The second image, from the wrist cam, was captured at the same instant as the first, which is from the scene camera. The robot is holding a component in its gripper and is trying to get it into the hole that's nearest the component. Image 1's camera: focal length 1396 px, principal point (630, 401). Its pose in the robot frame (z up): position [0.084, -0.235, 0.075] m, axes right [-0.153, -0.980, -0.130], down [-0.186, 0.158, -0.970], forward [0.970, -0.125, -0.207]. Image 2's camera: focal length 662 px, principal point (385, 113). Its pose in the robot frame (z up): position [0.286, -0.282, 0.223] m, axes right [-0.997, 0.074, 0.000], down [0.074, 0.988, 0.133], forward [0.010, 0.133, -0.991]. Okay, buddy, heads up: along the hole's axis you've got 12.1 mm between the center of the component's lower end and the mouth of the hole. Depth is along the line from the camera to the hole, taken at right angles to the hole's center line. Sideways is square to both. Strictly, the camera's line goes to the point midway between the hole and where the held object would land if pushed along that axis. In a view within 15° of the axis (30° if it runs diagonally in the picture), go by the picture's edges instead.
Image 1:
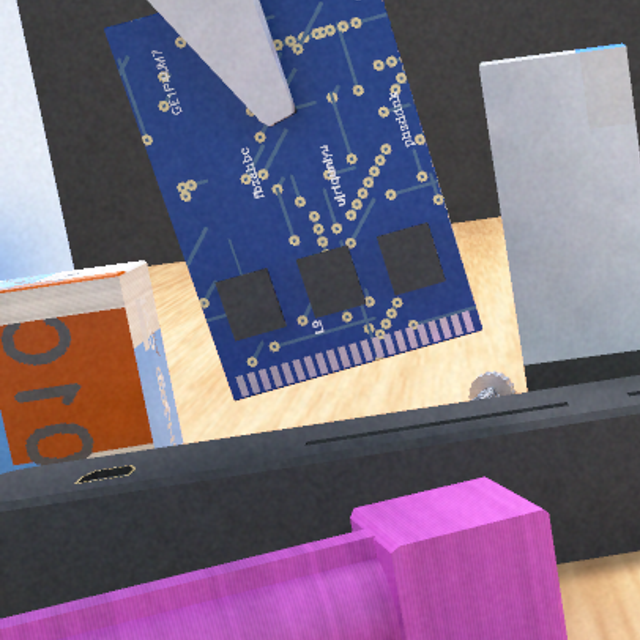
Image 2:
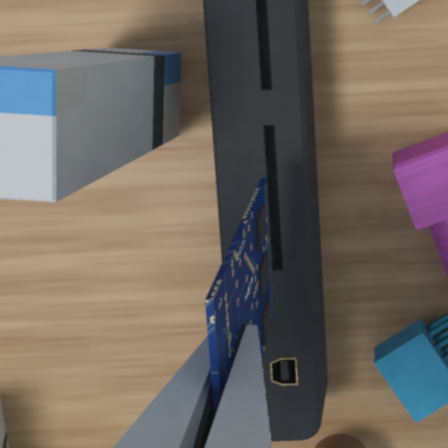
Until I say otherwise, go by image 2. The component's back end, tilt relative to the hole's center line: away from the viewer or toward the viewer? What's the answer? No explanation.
away
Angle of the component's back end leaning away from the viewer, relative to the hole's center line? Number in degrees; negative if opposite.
6
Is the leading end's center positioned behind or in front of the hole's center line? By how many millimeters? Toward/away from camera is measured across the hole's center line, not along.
behind, 10 mm
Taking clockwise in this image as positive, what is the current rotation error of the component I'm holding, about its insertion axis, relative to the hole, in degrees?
+2°
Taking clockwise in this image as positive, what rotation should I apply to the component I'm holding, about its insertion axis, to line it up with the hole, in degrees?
-2°
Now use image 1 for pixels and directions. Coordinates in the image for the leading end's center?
(359, 365)
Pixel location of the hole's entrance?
(437, 423)
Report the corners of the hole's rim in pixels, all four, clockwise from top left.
(306, 441), (567, 401), (568, 405), (304, 445)
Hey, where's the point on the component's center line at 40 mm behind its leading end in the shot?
(284, 137)
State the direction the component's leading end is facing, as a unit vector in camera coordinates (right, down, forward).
[0.26, 0.94, 0.23]
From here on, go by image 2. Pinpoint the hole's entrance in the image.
(273, 199)
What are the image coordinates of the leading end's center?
(267, 248)
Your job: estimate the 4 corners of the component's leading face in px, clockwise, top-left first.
(260, 178), (266, 178), (273, 314), (268, 314)
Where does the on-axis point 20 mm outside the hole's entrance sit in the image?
(261, 217)
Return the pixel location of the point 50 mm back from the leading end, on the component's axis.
(231, 355)
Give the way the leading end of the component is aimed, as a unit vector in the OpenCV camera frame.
[-0.02, -0.27, 0.96]
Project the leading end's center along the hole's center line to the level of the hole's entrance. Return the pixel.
(274, 235)
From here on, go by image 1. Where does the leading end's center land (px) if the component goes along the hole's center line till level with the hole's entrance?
(371, 433)
